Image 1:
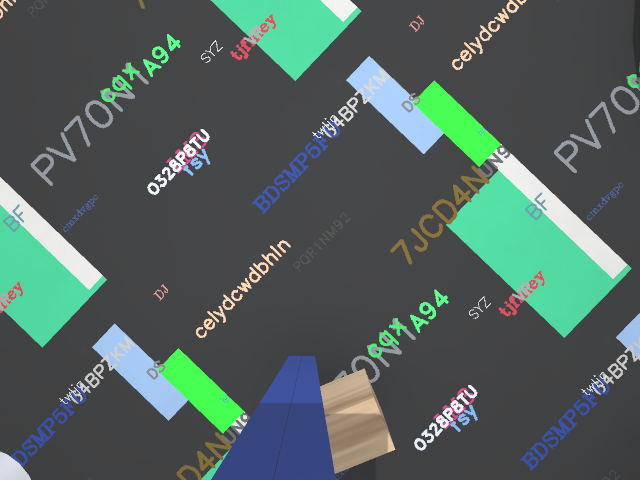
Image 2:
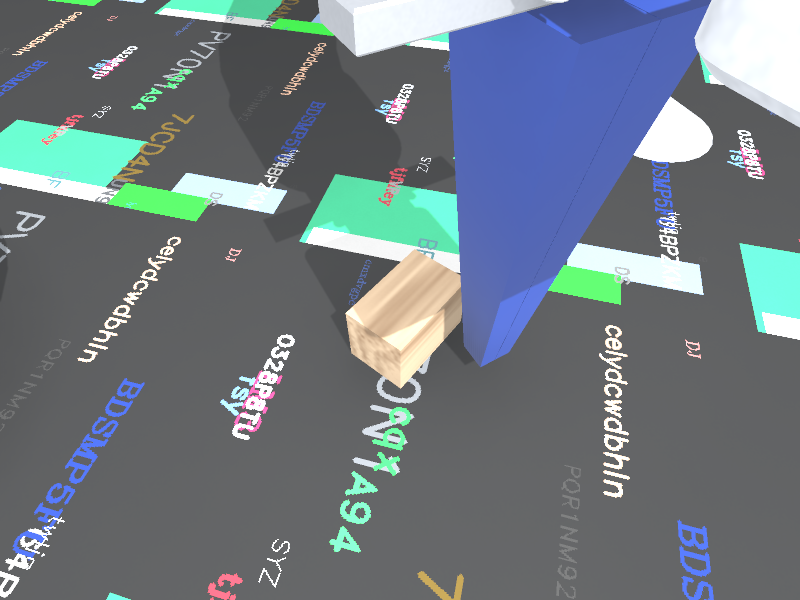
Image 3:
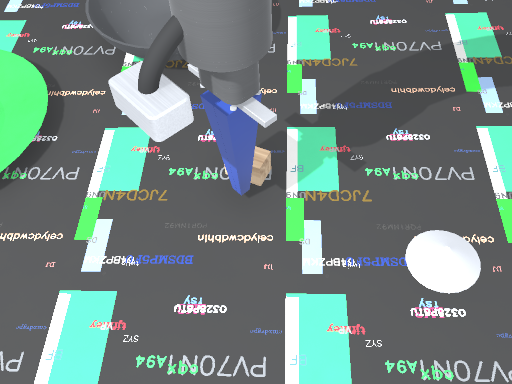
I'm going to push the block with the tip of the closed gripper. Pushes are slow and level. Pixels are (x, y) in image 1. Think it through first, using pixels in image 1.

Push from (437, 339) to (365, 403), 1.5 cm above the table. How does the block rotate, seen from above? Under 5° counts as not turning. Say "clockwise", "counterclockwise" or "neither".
Center of mass: (340, 420)
The line of the push goes through the center of mass.
That leaves almost no lever to turn it.
Answer: neither
